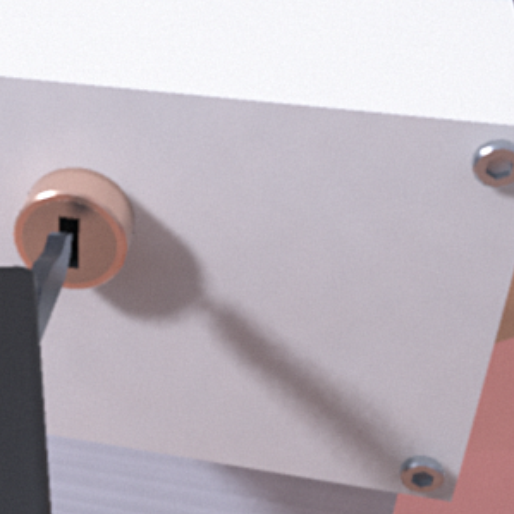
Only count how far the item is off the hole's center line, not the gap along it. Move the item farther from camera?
Yes
